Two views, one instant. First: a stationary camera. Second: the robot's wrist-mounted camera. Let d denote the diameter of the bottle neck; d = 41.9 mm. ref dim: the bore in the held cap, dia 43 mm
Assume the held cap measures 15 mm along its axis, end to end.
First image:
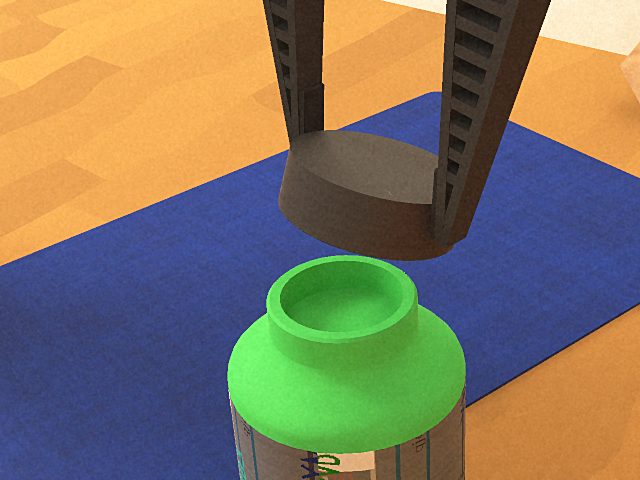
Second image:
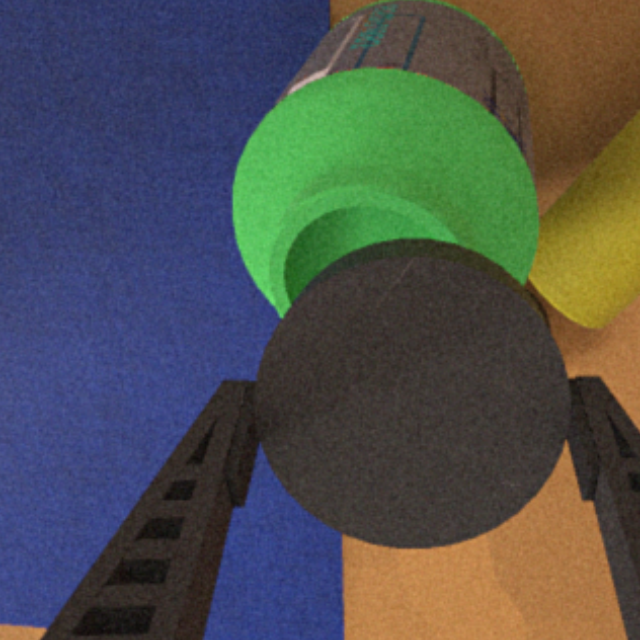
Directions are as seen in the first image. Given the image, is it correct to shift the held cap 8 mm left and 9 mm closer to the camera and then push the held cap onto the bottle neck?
No. That move goes the wrong way. Tilt the held cap's rear end 16 deg left and 8 deg closer to the camera, pivoting on its leading end. Move the held cap 8 mm left and 9 mm farther from the camera. Then slide it straight on.
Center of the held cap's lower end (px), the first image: (366, 219)
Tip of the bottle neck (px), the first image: (341, 294)
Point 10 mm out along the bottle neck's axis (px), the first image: (339, 264)
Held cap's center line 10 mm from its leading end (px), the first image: (375, 184)
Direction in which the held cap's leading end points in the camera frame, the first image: [-0.21, 0.89, 0.39]
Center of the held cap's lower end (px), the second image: (415, 377)
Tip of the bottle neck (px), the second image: (370, 286)
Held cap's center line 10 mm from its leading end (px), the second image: (414, 400)
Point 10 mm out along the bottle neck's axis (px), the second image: (362, 314)
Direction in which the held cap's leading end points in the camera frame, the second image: [-0.02, -0.35, 0.94]
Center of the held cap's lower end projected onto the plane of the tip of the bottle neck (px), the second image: (428, 288)
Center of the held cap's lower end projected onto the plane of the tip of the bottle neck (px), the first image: (370, 311)
